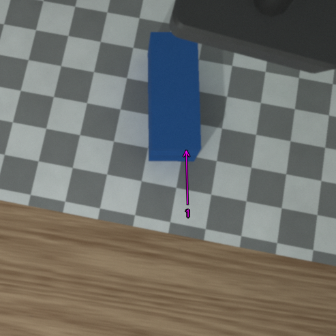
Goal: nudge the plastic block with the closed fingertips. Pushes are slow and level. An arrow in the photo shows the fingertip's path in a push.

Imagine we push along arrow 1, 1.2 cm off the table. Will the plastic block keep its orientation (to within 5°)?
Yes
